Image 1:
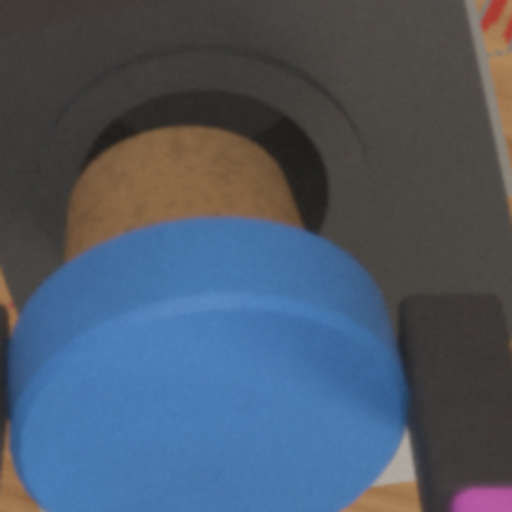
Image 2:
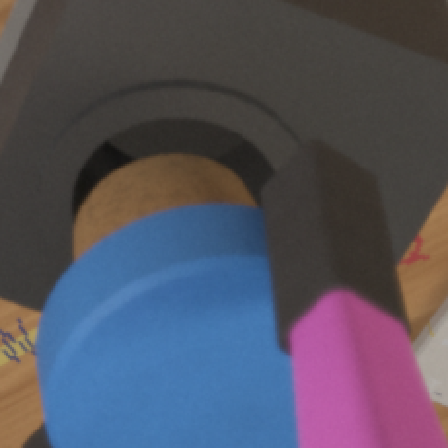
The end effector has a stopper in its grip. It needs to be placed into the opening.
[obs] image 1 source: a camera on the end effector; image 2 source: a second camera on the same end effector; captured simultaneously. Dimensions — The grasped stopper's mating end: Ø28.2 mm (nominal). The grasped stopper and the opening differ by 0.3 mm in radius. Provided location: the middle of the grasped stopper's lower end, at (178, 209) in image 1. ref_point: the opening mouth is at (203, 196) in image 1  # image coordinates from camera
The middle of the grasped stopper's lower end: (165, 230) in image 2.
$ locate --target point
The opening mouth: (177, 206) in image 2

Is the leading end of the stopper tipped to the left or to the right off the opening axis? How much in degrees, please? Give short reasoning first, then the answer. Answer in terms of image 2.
Leading end at (165, 230)
30 mm back along its center line: (211, 388)
If it were straight, that would be at (165, 388)
The difference has a component of 46.3 px to the right
At about 8.57 px/mm, that's 46.3 / 8.57 = 5.4 mm
Its rear end leans asin(5.4 / 30) = 10° that way, so its leading end points to the left
Answer: 10° left
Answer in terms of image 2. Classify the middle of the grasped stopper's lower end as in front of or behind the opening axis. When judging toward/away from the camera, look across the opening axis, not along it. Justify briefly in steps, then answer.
Image 2: leading end at (165, 230), opening at (177, 206)
Image 1: leading end at (178, 209), opening at (203, 196)
Let g be the gap along the axis, d the offset away from image 2's camera, and s the offset to the right in image 2
s ≈ -1.7 mm
In image 2 it looks 3.2 mm out along the axis: 0.59 g + 0.81 d + 0.01 s = 3.2
In image 1 it looks -2.8 mm across the axis (right is positive): -0.8 d + 0.6 s = -2.8
Solving: g = 2.4 mm, d = 2.2 mm
Answer: Behind
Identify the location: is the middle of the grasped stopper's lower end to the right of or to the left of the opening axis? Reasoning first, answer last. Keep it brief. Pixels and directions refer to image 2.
Leading end at (165, 230), opening at (177, 206)
Gap along the axis ≈ 2.4 mm
Pushed straight in, it lands at (165, 220)
Its miss has a component of 12.2 px to the left
Scale that way ≈ 7.35 px/mm
Offset = 12.2 / 7.35 = 1.7 mm
Answer: Left
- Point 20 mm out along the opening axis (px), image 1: (206, 311)
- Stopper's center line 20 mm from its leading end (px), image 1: (198, 348)
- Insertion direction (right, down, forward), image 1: [0.01, -0.45, 0.89]
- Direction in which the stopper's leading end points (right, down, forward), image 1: [-0.09, -0.58, 0.81]
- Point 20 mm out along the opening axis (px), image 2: (178, 303)
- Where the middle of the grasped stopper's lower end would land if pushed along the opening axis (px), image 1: (178, 196)
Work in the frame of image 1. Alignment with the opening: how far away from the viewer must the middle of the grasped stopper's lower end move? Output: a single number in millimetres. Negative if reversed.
0.0
